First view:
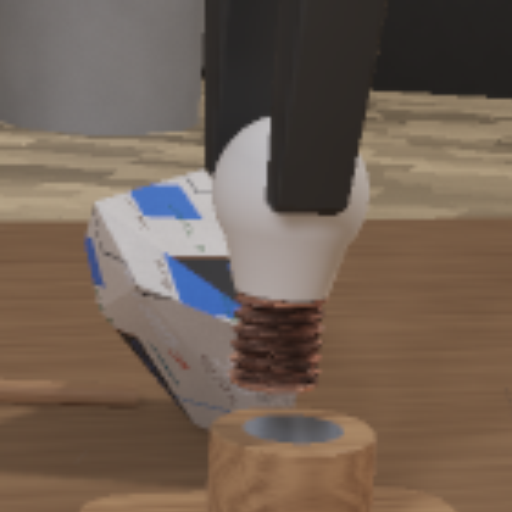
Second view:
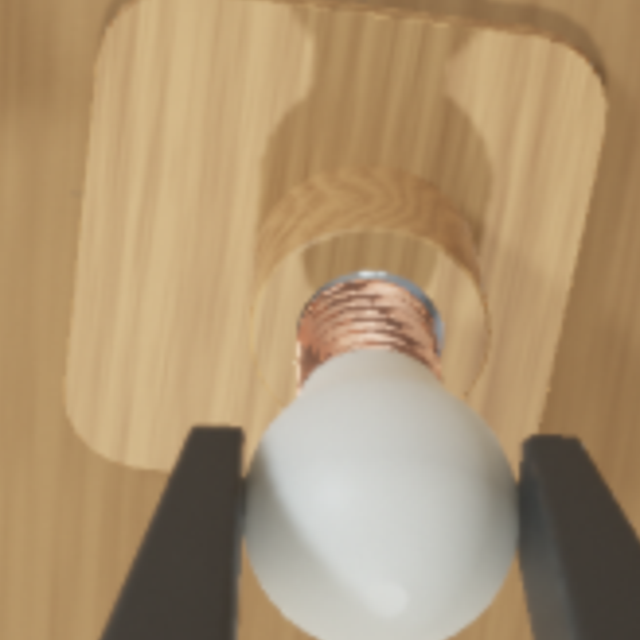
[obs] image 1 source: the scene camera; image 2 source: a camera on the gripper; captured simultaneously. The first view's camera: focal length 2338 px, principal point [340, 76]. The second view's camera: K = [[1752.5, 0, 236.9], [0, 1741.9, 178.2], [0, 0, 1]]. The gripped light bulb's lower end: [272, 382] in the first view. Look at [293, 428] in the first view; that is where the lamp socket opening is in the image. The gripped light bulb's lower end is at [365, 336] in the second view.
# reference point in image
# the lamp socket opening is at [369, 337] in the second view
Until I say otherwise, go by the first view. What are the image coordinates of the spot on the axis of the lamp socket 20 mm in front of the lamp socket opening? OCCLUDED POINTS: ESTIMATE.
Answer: [300, 299]

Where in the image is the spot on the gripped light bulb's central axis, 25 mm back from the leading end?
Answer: [288, 218]

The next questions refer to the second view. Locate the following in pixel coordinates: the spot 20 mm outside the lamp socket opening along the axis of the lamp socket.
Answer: [376, 437]

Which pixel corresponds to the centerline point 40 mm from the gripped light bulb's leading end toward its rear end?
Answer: [386, 595]

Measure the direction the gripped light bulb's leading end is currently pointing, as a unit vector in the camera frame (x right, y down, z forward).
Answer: [0.03, -0.43, 0.90]

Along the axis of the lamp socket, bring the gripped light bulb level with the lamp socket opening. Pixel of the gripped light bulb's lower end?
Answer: [363, 302]

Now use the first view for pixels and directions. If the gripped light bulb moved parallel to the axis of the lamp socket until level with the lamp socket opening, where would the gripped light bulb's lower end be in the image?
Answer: [270, 431]

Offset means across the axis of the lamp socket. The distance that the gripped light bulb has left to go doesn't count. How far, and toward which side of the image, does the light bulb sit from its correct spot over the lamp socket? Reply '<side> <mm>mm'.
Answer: left 3mm

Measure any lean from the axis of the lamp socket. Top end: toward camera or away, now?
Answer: away

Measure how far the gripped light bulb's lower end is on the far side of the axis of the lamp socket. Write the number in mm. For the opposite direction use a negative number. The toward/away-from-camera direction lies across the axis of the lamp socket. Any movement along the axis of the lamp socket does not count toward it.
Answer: -2

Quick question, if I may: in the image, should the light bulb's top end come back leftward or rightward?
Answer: It should come back 2° leftward.

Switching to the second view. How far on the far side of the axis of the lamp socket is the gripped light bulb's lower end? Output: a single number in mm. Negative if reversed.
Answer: -4

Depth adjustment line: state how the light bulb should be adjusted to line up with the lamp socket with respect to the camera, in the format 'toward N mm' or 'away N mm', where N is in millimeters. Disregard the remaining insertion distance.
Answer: away 4 mm

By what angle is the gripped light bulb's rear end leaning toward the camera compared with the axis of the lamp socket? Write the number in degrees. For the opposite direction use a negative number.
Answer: -3

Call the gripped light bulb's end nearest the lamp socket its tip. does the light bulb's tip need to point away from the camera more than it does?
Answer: yes
